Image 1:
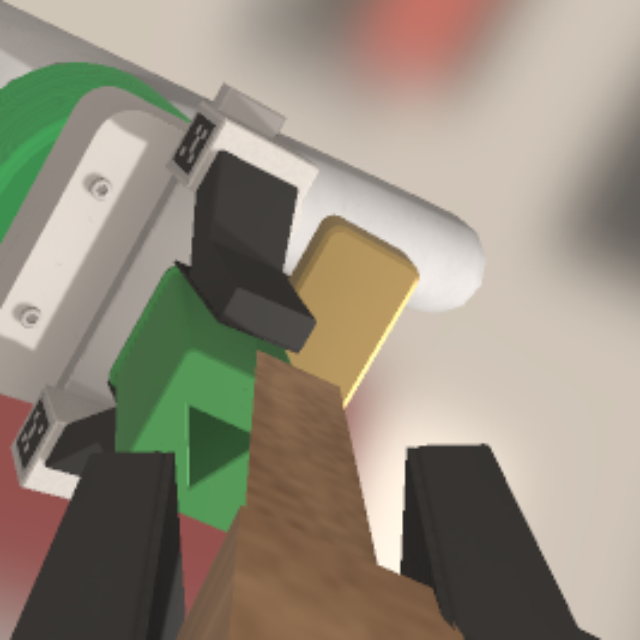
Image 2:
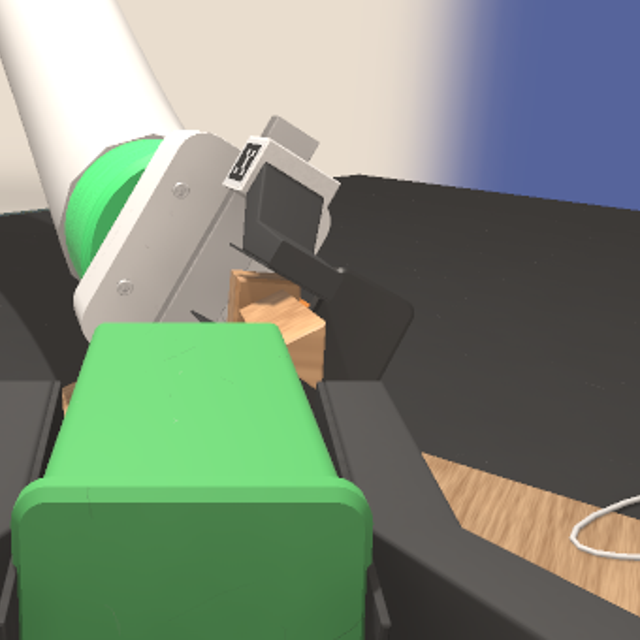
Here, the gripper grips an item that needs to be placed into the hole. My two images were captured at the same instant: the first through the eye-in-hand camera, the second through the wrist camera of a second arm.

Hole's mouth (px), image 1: [214, 445]
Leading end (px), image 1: [287, 390]
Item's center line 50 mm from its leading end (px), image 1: [293, 575]
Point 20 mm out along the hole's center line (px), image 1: [227, 507]
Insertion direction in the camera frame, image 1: [-0.19, -0.20, 0.96]
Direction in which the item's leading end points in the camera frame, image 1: [-0.03, -0.11, 0.99]
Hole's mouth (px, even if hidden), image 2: [187, 402]
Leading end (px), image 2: [303, 356]
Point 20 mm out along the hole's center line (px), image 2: [186, 351]
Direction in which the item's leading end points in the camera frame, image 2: [-0.01, -0.03, -1.00]
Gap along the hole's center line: 24.7 mm
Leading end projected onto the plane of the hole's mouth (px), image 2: [331, 419]
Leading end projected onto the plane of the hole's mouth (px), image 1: [262, 330]
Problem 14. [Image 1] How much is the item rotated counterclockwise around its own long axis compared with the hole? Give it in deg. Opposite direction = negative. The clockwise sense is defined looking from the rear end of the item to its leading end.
4
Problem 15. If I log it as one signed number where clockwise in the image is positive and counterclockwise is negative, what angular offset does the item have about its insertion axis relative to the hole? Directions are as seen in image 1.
-4°
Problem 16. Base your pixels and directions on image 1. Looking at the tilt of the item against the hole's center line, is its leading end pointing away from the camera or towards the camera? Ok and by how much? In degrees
Away, 8 deg
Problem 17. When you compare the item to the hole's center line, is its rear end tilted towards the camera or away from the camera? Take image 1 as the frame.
Towards
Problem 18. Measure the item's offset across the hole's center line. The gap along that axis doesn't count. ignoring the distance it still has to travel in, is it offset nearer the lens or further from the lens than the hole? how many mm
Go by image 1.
nearer the lens, 16.9 mm
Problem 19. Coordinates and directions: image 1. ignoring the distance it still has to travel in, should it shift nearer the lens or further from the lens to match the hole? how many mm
further from the lens, 16.9 mm
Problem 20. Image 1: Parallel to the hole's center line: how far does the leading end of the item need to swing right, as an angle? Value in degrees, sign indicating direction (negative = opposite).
-7
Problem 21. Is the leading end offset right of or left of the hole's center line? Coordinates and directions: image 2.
Right
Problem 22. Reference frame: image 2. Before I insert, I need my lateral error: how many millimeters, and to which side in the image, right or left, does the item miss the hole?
19.8 mm, right
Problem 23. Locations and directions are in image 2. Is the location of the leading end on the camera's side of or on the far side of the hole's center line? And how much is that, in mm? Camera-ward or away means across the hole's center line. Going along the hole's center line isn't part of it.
Far side, 7.4 mm
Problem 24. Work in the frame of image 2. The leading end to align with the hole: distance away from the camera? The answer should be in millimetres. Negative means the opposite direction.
-7.4
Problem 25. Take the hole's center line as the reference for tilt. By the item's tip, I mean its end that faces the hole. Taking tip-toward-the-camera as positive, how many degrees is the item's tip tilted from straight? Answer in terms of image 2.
10 degrees
